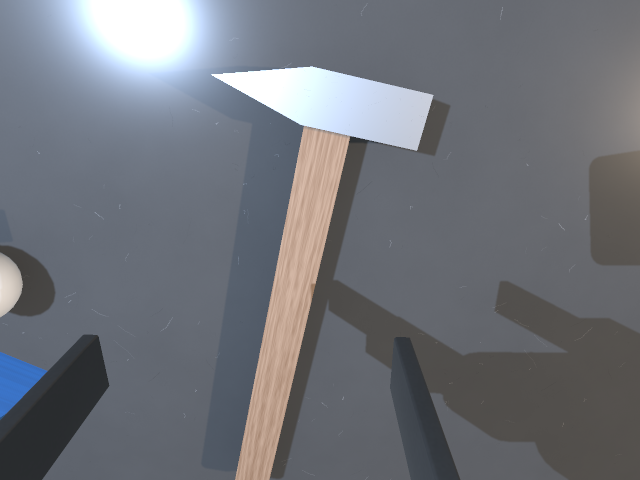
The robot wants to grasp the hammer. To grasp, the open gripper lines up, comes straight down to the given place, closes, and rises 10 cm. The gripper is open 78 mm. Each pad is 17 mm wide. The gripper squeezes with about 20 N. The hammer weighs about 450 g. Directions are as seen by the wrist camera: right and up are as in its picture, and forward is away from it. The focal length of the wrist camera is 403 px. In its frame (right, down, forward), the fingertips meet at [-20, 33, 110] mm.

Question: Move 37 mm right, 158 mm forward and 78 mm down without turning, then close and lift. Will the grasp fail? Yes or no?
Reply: Yes

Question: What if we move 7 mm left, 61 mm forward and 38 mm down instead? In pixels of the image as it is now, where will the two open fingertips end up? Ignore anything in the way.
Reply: [164, 405] and [348, 407]

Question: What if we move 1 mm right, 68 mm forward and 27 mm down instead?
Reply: [190, 373] and [366, 375]

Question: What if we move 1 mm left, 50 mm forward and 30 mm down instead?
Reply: [170, 398] and [366, 400]
